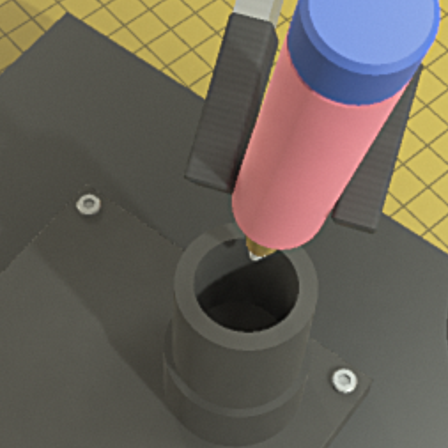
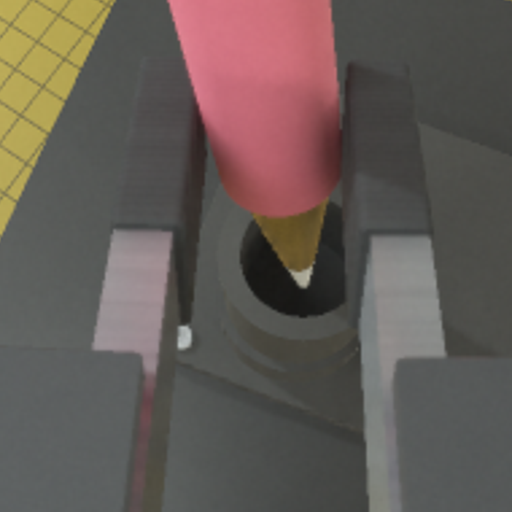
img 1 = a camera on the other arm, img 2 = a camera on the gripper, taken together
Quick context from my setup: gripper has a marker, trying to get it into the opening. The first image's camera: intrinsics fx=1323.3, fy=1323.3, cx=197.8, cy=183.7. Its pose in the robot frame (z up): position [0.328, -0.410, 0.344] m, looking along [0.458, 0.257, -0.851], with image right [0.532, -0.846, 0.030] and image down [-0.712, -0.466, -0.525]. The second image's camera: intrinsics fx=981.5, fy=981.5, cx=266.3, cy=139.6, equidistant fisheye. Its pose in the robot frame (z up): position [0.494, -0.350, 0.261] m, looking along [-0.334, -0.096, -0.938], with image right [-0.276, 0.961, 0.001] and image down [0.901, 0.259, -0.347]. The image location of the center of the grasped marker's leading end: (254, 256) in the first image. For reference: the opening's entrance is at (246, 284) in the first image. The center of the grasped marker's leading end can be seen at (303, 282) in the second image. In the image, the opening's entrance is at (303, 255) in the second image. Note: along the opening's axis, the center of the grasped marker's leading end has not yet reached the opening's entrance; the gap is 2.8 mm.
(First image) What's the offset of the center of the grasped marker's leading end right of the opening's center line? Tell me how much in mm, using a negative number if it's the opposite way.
0.9
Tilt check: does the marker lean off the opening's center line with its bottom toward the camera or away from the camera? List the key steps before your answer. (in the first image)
If it were straight, the marker would be seen about 29° from end-on
It's seen about 16° from end-on
Its tail end leans 29 - 16 = 13° toward the camera, so its bottom points away from the camera
Answer: away
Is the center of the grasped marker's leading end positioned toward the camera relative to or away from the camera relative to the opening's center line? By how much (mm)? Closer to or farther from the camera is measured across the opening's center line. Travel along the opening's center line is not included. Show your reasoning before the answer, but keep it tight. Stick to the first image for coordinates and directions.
The first image: bottom at (254, 256), opening at (246, 284)
The second image: bottom at (303, 282), opening at (303, 255)
Let g be the gap along the axis, d the offset away from the first image's camera, and s the offset to the right in the first image
s ≈ 0.9 mm
In the first image it looks 6.3 mm out along the axis: 0.46 g + 0.89 d = 6.3
In the second image it looks -4.9 mm out along the axis: 0.24 g - 0.93 d - 0.29 s = -4.9
Solving: g = 2.7 mm, d = 5.7 mm
Answer: away, 5.7 mm
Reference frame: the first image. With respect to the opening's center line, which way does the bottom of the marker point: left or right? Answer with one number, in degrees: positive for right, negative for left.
-5
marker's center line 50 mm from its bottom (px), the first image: (285, 189)
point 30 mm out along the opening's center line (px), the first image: (255, 215)
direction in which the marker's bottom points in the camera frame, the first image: [-0.07, 0.30, 0.95]
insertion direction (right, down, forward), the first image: [-0.03, 0.52, 0.85]
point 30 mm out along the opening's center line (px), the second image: (310, 209)
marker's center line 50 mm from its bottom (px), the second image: (274, 126)
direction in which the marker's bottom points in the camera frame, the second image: [0.11, 0.55, 0.83]
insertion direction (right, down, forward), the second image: [0.00, 0.35, 0.94]
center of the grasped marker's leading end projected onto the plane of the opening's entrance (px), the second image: (302, 285)
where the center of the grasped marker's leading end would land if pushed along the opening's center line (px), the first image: (253, 262)
